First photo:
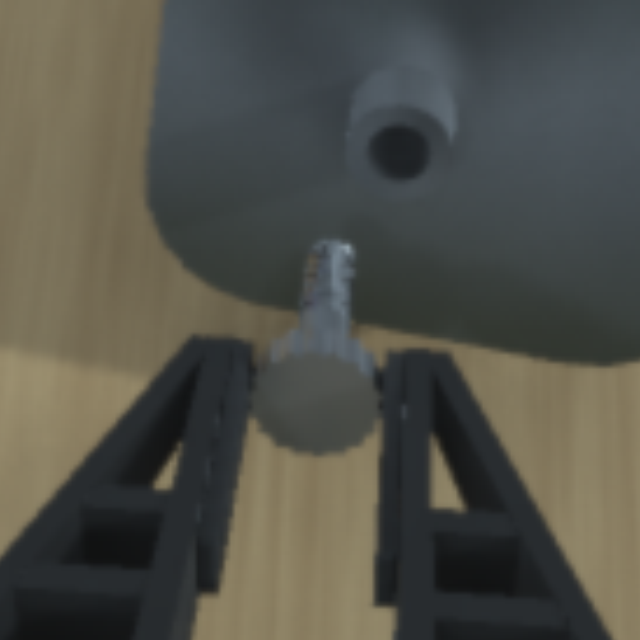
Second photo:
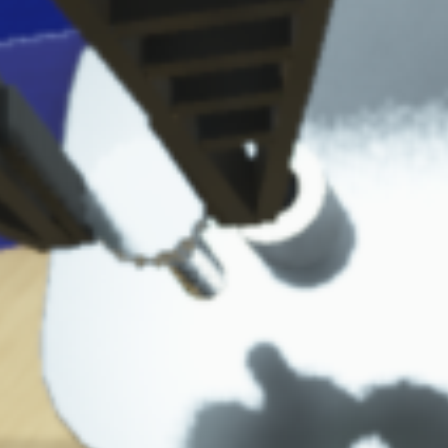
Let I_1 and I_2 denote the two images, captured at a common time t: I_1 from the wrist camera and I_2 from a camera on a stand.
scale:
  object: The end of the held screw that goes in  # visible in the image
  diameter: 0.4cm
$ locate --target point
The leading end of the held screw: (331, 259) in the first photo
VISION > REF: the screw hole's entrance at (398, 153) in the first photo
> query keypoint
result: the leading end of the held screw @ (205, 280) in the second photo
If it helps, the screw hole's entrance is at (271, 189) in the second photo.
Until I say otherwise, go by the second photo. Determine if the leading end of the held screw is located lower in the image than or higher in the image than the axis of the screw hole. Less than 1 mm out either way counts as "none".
lower

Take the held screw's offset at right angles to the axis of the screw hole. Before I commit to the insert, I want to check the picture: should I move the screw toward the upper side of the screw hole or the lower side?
Move it toward the upper side in the picture.

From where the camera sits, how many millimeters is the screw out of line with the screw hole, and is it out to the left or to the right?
4.7 mm, to the left

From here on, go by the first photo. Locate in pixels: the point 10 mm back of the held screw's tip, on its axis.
(323, 333)

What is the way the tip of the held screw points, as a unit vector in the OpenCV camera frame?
[0.08, -0.50, 0.86]

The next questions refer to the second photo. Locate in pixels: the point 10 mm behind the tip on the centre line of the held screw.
(173, 236)

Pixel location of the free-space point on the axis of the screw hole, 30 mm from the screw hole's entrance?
(165, 34)

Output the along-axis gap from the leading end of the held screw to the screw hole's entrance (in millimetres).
3.3

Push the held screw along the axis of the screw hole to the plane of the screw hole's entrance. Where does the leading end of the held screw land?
(216, 293)

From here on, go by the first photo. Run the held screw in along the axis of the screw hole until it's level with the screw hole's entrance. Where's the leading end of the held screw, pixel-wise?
(334, 237)
